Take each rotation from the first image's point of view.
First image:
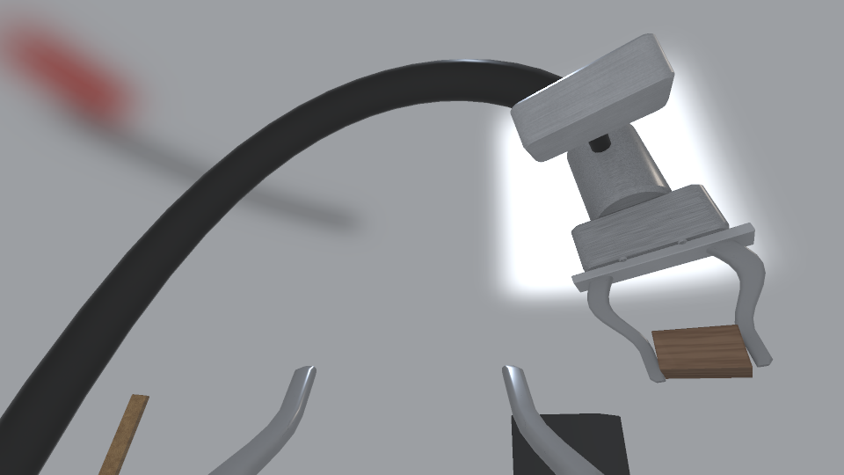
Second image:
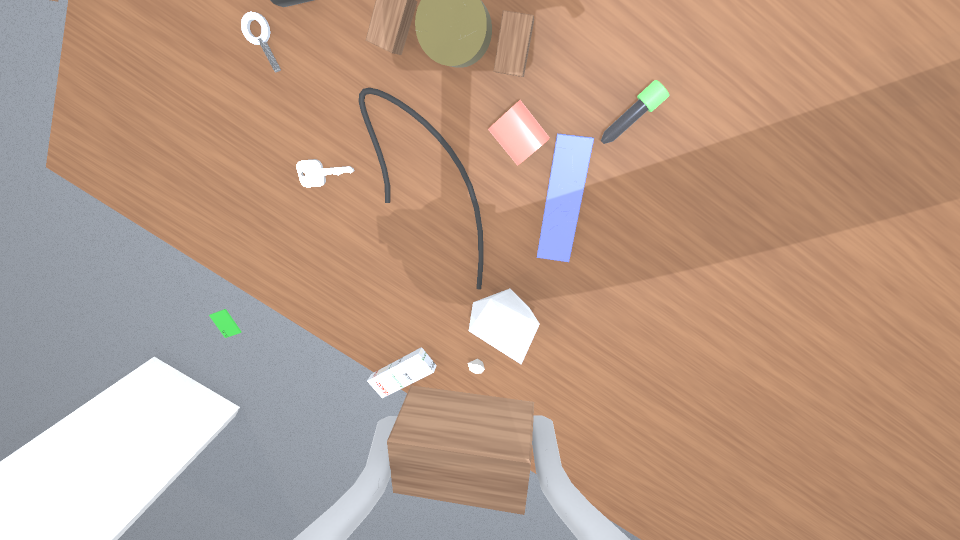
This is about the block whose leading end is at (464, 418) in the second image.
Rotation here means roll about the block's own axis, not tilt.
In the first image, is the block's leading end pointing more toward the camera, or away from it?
Toward
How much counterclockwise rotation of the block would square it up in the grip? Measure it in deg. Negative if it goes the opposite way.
9
